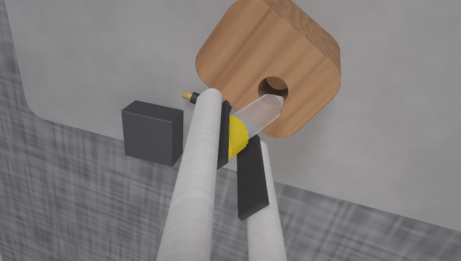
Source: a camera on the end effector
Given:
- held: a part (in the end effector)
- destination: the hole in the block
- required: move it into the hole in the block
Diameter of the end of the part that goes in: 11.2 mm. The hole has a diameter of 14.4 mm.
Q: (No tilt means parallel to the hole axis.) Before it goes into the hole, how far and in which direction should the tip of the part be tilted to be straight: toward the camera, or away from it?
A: 6.1° away from the camera
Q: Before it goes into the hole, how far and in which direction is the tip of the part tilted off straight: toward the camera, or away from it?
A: 6.1° toward the camera
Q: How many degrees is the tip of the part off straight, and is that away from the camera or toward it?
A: 6.1°, toward the camera
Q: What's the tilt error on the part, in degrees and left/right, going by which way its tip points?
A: 17.9° right
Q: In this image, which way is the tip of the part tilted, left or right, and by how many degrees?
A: Right, 17.9 degrees
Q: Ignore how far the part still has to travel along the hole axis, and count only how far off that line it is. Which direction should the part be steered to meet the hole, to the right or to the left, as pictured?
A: It should be steered to the left.
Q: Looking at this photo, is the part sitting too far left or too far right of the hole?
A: It's sitting too far right.
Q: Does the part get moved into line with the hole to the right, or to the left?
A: left
